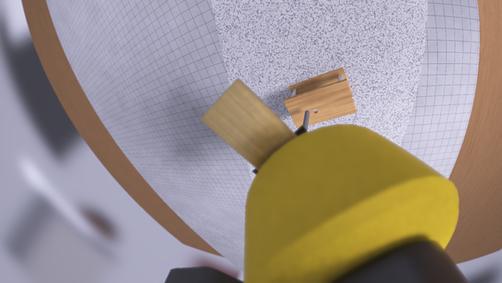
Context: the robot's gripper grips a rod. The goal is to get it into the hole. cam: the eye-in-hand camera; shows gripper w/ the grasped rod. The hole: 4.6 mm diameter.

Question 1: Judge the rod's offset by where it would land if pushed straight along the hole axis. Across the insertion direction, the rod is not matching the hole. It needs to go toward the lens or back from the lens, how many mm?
Back from the lens, 2.9 mm.
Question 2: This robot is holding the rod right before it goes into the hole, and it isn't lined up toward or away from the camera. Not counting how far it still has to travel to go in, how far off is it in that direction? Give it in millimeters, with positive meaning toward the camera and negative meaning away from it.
+2.9 mm
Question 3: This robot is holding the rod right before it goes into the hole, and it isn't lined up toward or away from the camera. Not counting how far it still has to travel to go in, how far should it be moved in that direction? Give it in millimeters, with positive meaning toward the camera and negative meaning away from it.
-2.9 mm
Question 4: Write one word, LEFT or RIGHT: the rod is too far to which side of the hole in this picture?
LEFT
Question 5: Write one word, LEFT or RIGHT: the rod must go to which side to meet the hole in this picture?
RIGHT
